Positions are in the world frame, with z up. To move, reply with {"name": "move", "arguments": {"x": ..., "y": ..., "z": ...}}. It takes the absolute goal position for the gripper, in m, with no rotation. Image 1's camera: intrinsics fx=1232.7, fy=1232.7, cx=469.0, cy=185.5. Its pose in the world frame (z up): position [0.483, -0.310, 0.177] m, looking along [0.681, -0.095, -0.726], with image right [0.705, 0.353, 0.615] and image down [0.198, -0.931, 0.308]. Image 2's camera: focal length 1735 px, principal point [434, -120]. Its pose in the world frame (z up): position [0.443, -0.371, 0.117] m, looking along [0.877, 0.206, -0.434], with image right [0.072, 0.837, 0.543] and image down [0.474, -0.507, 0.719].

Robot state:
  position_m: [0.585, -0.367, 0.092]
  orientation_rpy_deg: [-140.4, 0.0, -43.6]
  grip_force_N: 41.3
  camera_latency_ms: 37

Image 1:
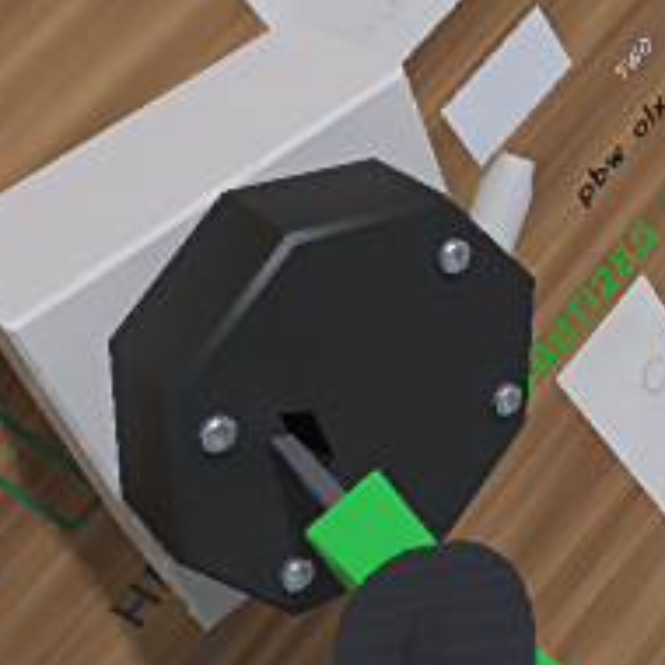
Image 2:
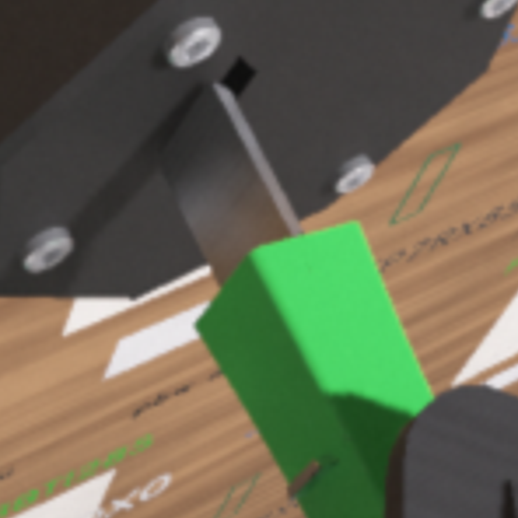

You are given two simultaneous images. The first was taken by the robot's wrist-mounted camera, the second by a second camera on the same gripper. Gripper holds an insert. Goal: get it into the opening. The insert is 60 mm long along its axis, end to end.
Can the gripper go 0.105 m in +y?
{"name": "move", "arguments": {"x": 0.585, "y": -0.262, "z": 0.092}}
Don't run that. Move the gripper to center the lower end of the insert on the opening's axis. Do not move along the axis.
{"name": "move", "arguments": {"x": 0.587, "y": -0.365, "z": 0.092}}
